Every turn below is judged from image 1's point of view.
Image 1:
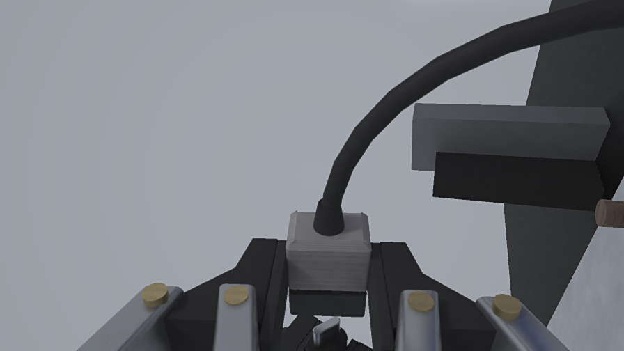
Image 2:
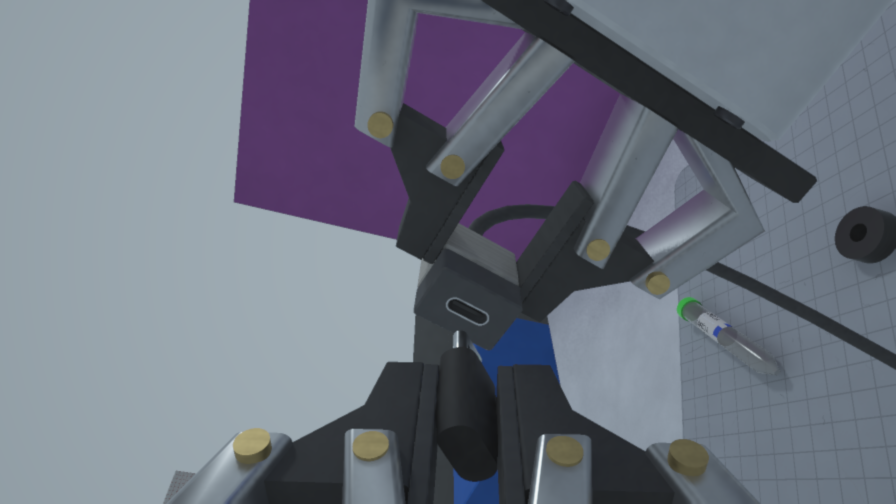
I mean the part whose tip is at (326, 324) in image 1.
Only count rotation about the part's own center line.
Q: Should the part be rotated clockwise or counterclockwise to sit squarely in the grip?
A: Counterclockwise
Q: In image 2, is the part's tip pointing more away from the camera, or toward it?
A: Away
